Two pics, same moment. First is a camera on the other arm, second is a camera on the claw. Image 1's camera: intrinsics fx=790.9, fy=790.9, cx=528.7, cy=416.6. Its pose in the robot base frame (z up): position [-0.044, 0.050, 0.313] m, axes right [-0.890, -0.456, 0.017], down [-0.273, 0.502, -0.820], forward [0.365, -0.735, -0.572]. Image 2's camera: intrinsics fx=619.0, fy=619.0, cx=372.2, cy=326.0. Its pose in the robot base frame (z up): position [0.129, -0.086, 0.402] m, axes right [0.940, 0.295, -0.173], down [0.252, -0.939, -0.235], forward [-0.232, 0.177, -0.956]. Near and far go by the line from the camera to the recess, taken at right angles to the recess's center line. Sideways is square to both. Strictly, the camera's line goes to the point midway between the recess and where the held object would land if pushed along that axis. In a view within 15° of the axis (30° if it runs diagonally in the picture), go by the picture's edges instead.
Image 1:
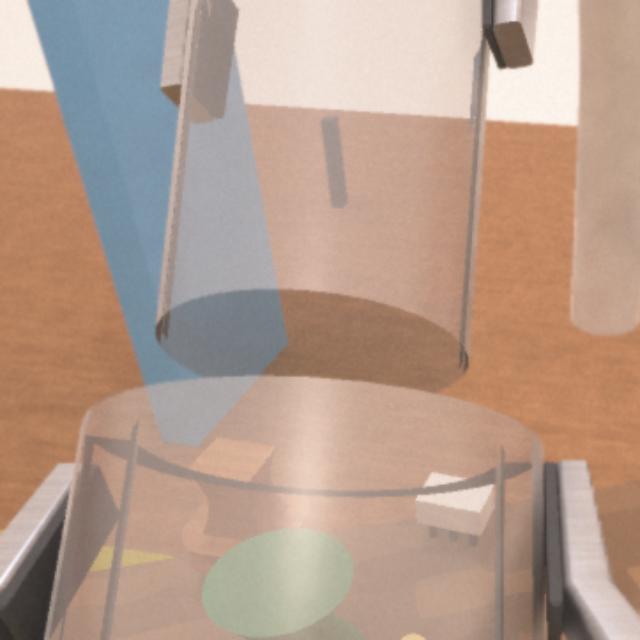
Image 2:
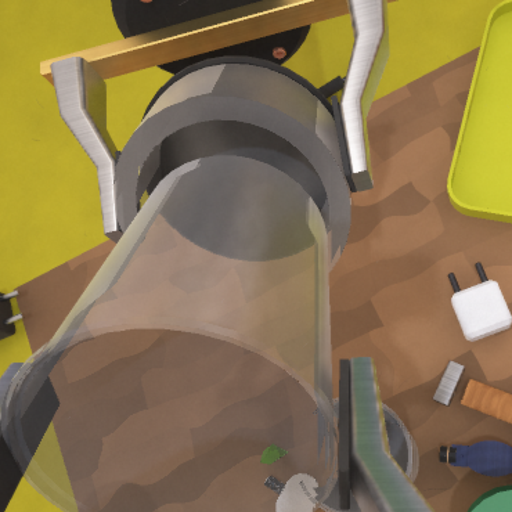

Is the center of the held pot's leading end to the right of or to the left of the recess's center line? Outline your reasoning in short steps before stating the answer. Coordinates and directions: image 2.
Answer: Tip at (236, 242), recess at (234, 214)
Gap along the axis ≈ 17.8 mm
Pushed straight in, it lands at (244, 214)
Its miss has a component of 9.2 px to the right
Scale that way ≈ 3.26 px/mm
Offset = 9.2 / 3.26 = 2.8 mm
Answer: Right
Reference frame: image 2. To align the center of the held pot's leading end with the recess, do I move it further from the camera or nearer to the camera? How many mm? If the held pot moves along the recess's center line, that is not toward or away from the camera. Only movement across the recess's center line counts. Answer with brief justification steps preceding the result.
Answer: Image 2: tip at (236, 242), recess at (234, 214)
Image 1: tip at (319, 357), recess at (327, 452)
Let g be the gap along the axis, d the offset away from image 2's camera, and s the offset to the right in image 2
s ≈ 2.8 mm
In image 2 it looks 7.6 mm out along the axis: 0.48 g + 0.88 d - 0.01 s = 7.6
In image 1 it looks 16.8 mm out along the axis: 0.97 g - 0.17 d - 0.19 s = 16.8
Solving: g = 17.7 mm, d = -1.0 mm
Answer: 1.0 mm further
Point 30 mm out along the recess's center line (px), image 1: (339, 293)
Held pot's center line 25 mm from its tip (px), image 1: (330, 233)
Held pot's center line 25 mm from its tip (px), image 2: (223, 290)
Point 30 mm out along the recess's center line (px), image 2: (220, 264)
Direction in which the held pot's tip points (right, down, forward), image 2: [-0.04, -0.61, 0.79]
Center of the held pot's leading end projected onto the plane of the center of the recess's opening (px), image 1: (311, 453)
